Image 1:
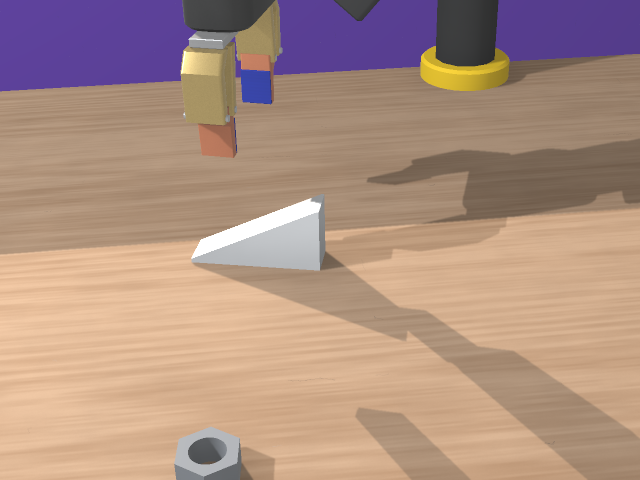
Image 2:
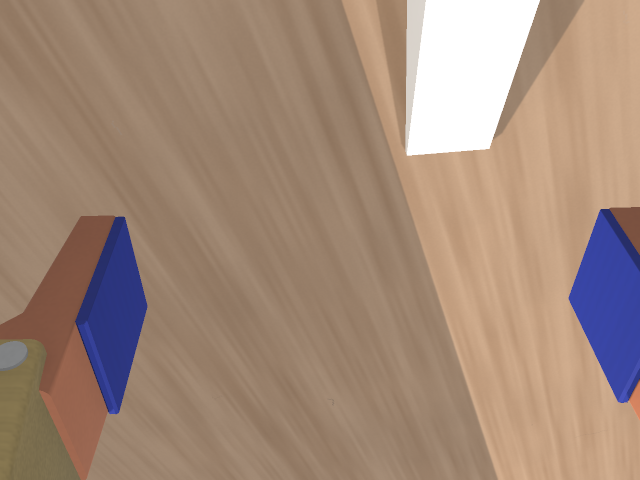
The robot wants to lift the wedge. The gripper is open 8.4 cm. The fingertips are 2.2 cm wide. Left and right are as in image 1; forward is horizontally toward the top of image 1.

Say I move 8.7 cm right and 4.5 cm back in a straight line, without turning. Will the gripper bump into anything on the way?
No.
